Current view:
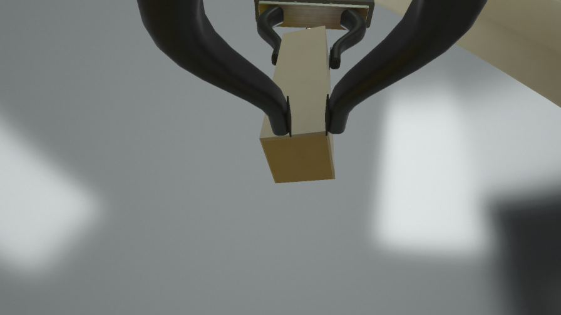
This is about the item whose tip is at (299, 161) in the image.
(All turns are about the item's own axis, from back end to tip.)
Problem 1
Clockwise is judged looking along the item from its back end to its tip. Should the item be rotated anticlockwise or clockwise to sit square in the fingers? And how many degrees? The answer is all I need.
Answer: 13 degrees anticlockwise
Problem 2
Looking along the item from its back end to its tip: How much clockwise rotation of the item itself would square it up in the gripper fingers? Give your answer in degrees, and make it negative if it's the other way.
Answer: -13
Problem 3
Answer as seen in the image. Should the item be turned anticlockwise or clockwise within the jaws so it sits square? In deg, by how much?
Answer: 13 degrees clockwise
